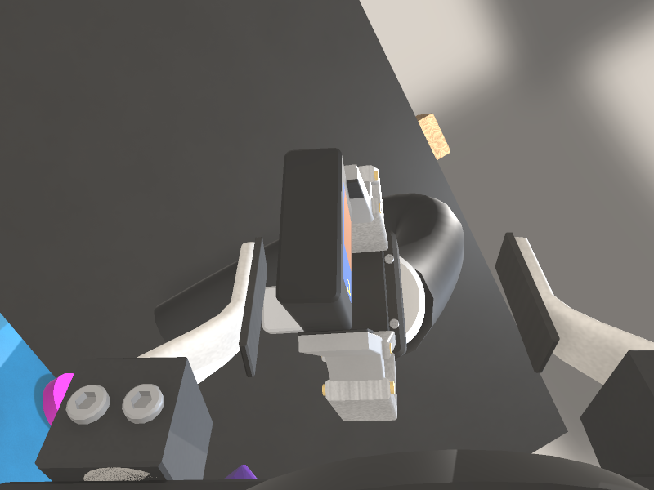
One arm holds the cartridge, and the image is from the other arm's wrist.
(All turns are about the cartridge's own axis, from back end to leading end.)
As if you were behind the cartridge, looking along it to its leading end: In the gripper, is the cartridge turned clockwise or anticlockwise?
Anticlockwise
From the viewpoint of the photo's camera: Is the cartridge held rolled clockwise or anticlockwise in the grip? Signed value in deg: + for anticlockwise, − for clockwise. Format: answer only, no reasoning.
-3
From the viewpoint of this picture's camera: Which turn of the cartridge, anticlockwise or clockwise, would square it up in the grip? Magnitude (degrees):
Anticlockwise, 3°
